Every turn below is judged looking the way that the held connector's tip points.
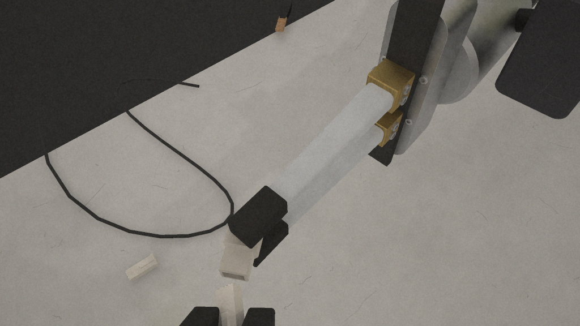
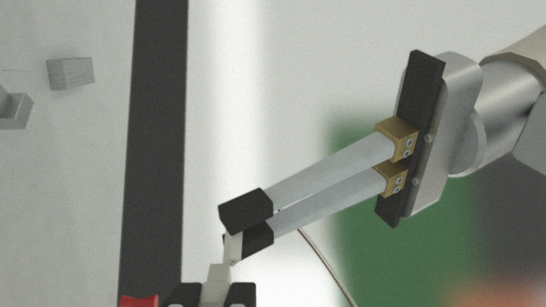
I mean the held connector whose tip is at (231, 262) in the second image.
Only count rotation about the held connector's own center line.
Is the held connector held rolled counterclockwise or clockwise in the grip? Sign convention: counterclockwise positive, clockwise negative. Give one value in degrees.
31
